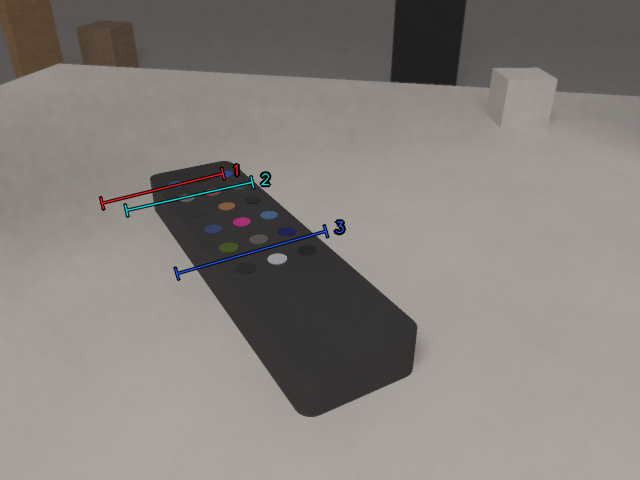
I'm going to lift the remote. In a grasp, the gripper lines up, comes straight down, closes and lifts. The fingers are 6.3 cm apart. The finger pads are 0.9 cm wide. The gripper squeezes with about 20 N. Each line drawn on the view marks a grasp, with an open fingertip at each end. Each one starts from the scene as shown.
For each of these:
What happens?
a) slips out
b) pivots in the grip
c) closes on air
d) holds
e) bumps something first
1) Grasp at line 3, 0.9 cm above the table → d
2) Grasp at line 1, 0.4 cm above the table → c
